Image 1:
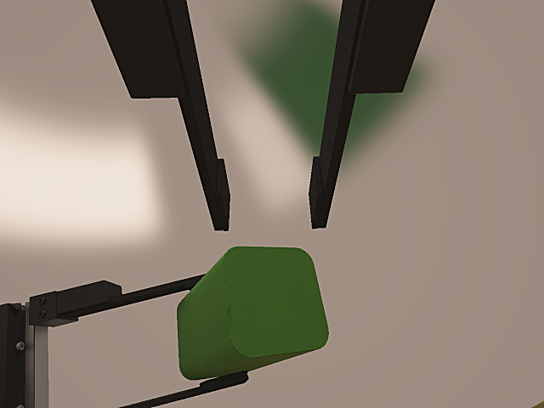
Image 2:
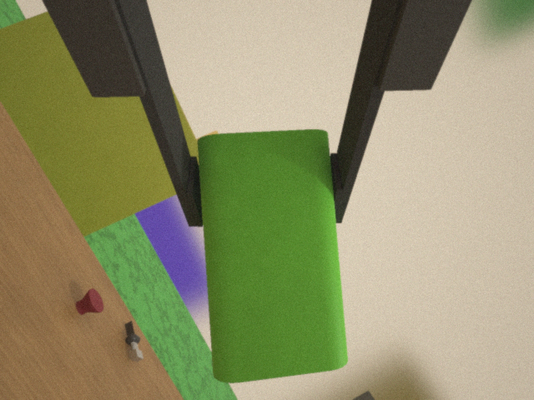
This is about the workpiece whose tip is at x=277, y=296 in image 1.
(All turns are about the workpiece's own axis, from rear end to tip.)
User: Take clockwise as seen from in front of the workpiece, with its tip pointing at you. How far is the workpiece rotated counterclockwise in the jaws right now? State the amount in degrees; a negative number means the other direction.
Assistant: -6.2
